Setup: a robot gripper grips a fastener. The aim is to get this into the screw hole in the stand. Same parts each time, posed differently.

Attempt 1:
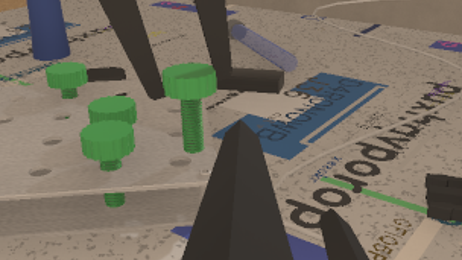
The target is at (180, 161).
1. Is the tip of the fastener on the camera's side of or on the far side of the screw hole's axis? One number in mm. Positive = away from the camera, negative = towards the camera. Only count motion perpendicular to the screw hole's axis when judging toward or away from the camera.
0.5

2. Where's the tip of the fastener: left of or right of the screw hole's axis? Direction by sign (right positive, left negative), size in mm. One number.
5.4

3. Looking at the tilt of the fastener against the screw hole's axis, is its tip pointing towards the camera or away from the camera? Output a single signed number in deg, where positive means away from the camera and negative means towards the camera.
-1
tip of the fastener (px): (193, 149)
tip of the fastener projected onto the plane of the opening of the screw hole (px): (194, 159)

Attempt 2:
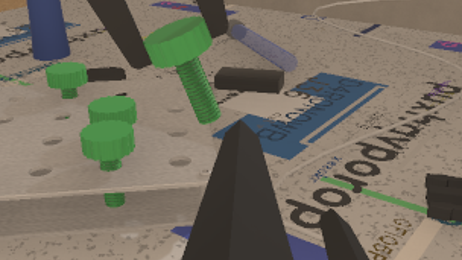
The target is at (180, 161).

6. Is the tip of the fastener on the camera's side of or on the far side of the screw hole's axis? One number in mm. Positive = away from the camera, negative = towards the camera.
-23.8

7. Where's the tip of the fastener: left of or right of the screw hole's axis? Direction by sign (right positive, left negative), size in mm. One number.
11.1

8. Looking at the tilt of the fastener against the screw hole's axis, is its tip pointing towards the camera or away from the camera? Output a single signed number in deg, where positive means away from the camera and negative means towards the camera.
1
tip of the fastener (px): (210, 118)
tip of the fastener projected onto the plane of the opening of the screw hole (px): (212, 192)

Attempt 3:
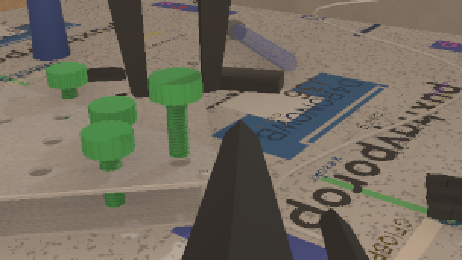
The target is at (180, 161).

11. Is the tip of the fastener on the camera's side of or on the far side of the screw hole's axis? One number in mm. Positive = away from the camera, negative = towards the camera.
0.0

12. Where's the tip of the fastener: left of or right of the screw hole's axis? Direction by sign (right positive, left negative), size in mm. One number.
0.0

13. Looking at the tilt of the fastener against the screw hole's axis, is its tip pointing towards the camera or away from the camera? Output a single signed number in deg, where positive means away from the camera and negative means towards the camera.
0
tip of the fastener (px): (179, 153)
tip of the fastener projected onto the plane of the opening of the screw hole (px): (180, 161)

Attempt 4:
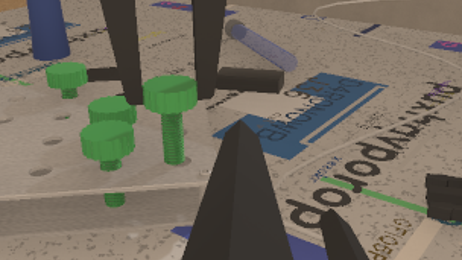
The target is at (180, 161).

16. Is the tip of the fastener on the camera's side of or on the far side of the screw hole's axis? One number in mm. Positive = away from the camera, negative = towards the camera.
0.0

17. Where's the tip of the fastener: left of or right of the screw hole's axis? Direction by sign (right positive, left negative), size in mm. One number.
-2.1

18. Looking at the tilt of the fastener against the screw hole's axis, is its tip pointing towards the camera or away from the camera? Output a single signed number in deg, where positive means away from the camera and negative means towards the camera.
0
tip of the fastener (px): (174, 160)
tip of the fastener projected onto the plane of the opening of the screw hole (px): (174, 161)
